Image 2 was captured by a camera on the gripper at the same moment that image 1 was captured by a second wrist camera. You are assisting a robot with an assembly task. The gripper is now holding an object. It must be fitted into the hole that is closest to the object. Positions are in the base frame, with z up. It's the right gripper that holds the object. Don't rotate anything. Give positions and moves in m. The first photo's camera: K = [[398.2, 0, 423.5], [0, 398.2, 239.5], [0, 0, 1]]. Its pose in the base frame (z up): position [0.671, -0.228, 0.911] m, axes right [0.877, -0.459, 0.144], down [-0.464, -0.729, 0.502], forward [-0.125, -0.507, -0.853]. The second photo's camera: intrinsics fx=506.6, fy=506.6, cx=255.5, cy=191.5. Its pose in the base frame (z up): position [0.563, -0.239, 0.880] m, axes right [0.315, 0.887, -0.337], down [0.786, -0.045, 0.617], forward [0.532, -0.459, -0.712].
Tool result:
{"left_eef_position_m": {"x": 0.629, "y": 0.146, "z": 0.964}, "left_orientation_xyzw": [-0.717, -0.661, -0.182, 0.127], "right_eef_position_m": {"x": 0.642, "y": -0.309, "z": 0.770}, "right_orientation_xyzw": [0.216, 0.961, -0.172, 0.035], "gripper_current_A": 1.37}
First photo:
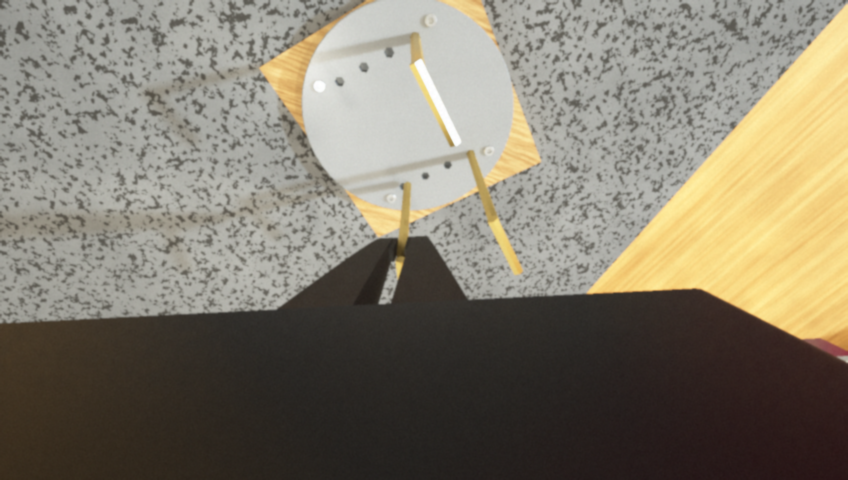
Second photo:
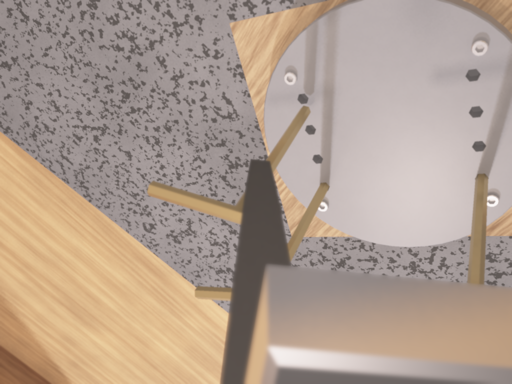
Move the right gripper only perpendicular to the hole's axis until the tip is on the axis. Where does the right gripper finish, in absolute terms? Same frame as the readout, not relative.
{"x": 0.639, "y": -0.311, "z": 0.770}

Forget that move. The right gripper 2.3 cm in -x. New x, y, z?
{"x": 0.619, "y": -0.309, "z": 0.770}
